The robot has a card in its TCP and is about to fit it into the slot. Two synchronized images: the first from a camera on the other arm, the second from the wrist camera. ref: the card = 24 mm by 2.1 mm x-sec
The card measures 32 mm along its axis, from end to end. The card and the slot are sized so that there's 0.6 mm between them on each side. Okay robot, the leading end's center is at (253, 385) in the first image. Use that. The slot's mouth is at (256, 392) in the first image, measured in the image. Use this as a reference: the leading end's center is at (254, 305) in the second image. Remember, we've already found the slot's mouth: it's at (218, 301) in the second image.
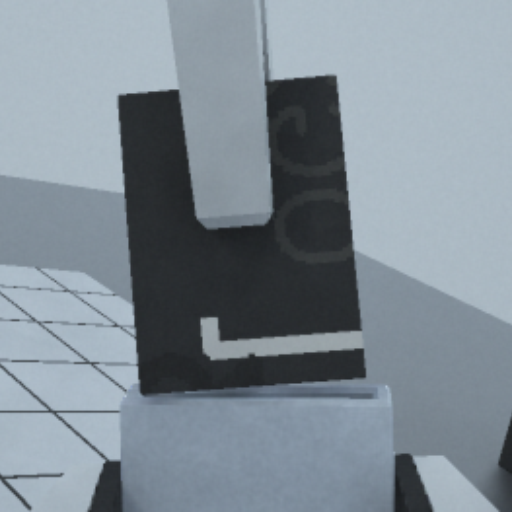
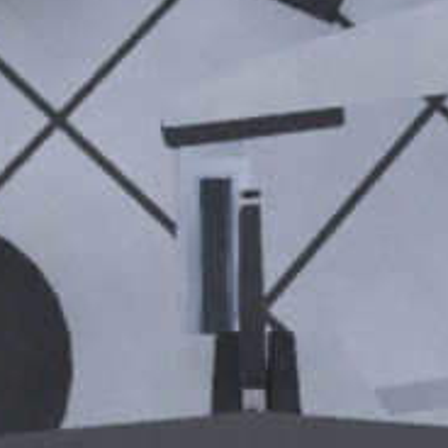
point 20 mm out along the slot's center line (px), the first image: (252, 208)
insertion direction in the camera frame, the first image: [0.02, 1.00, -0.03]
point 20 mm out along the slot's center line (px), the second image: (231, 364)
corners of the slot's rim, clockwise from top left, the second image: (199, 179), (231, 178), (237, 424), (204, 426)
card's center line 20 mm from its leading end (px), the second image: (255, 387)
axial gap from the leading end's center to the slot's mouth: 1.8 mm
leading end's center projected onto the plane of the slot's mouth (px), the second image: (253, 300)
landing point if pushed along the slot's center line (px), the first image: (253, 402)
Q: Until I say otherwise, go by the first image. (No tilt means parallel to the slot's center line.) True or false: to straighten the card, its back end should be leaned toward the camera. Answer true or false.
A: true
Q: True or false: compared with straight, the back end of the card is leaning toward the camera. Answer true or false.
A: false
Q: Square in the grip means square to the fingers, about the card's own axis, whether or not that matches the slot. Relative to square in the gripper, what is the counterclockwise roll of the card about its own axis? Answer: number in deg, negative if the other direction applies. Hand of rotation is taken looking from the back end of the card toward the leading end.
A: 2
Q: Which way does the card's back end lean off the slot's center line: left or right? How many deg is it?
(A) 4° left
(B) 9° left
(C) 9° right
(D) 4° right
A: A
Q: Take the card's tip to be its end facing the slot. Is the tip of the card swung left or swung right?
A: It's swung right.
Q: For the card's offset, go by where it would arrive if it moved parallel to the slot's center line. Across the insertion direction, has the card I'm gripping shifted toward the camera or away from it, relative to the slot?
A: It has shifted toward the camera.
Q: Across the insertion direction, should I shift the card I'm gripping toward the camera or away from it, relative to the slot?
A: I should shift it away from the camera.
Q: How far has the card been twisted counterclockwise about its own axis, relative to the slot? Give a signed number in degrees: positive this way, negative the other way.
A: 1
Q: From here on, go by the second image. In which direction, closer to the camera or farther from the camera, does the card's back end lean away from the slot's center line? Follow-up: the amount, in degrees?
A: farther, 3°
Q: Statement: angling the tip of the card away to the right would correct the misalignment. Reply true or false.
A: false
